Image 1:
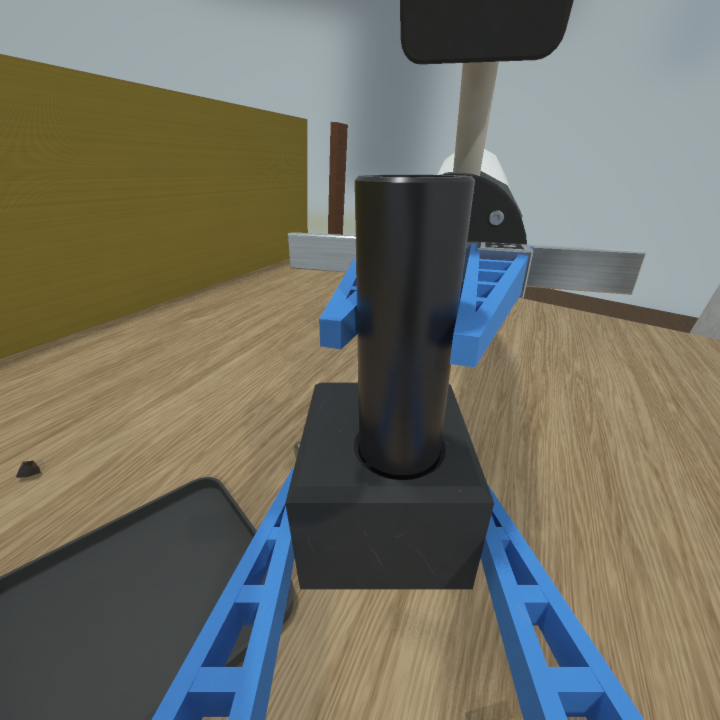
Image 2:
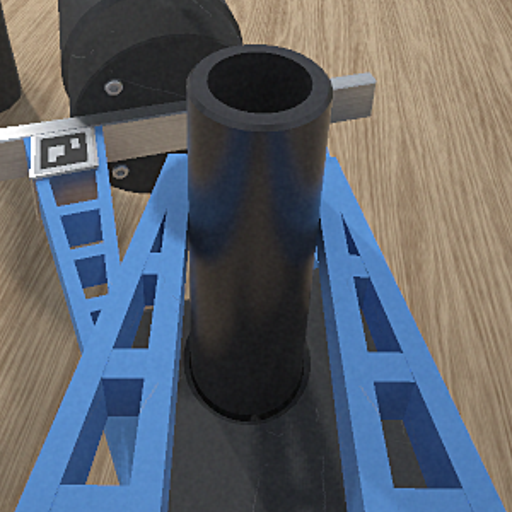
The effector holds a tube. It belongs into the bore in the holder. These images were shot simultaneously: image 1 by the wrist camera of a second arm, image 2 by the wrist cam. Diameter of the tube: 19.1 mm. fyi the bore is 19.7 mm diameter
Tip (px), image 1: (399, 444)
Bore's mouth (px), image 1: (399, 444)
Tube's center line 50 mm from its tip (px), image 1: (411, 220)
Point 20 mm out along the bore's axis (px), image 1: (403, 372)
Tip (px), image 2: (246, 354)
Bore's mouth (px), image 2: (247, 355)
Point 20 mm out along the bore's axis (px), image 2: (250, 275)
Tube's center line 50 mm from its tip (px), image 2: (257, 121)
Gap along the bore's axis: 0.2 mm
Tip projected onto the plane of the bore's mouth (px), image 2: (246, 355)
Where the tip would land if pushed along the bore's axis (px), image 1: (399, 444)
